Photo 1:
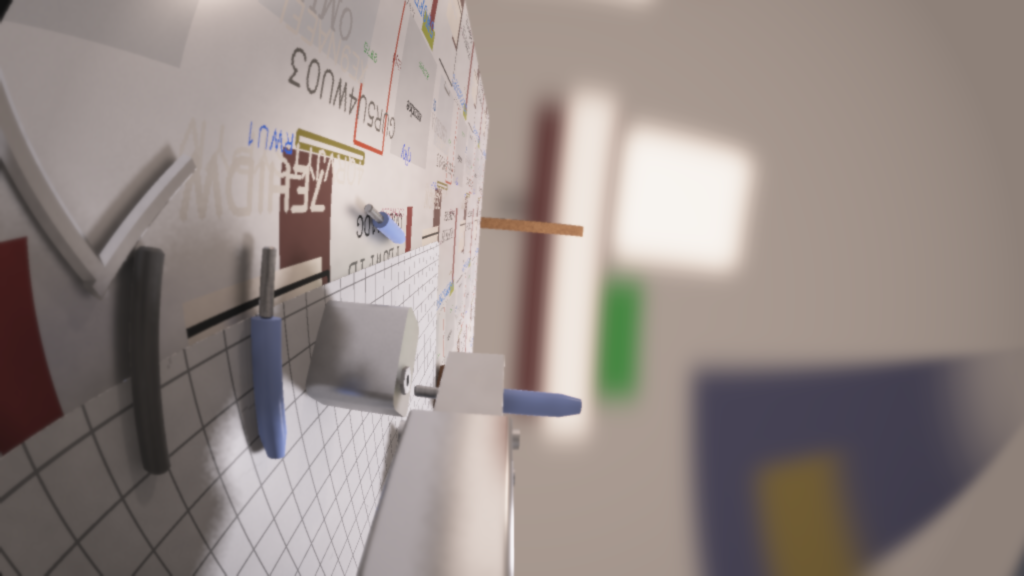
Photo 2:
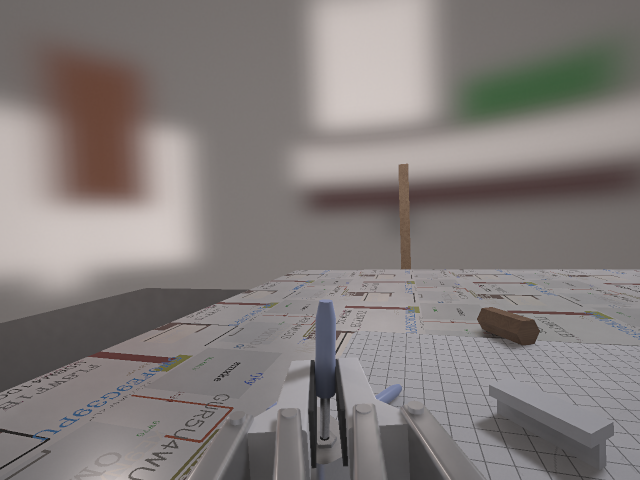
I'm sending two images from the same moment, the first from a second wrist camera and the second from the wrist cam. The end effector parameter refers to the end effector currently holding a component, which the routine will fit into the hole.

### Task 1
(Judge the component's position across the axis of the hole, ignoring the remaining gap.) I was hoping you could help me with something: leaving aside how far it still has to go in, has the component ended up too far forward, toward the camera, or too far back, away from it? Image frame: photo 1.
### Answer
forward
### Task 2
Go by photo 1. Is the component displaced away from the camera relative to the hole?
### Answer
No
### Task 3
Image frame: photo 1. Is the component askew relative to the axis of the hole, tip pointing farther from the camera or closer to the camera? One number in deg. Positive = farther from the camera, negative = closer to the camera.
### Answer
-2
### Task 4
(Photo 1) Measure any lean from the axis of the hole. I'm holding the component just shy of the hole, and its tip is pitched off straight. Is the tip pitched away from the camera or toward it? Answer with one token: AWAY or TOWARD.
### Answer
TOWARD
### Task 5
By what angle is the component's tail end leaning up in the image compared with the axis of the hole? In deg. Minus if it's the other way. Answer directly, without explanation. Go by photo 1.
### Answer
-2
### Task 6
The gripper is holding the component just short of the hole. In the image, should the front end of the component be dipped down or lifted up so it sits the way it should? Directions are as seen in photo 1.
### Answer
down
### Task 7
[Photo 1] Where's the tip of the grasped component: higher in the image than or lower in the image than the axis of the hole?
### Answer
lower
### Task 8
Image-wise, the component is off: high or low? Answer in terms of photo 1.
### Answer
Low
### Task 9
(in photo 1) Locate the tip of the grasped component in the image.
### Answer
[414, 390]
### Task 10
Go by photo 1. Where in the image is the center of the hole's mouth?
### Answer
[407, 380]
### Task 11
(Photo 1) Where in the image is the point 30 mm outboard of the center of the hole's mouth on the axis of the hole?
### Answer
[494, 388]
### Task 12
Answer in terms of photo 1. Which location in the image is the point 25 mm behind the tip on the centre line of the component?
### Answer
[488, 399]
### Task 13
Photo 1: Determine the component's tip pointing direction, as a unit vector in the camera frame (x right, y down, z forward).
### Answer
[-0.99, -0.11, -0.08]
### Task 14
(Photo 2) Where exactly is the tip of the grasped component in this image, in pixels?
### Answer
[324, 436]
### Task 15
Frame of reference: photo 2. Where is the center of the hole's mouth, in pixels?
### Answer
[324, 437]
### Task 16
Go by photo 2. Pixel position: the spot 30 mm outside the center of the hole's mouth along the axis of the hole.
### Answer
[322, 368]
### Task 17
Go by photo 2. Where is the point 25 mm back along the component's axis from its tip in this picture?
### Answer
[325, 376]
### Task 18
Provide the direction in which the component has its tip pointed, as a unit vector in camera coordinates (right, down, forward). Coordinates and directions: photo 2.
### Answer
[-0.01, 1.00, 0.03]
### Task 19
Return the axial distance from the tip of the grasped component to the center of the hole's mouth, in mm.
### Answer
3.5
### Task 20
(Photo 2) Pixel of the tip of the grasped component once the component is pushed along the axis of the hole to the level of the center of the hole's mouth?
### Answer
[325, 444]
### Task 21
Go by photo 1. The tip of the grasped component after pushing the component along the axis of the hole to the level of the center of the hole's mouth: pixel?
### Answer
[404, 389]
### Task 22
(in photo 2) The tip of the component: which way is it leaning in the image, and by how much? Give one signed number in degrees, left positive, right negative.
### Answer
3°
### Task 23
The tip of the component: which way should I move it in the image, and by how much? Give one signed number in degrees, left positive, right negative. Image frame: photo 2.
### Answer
-3°
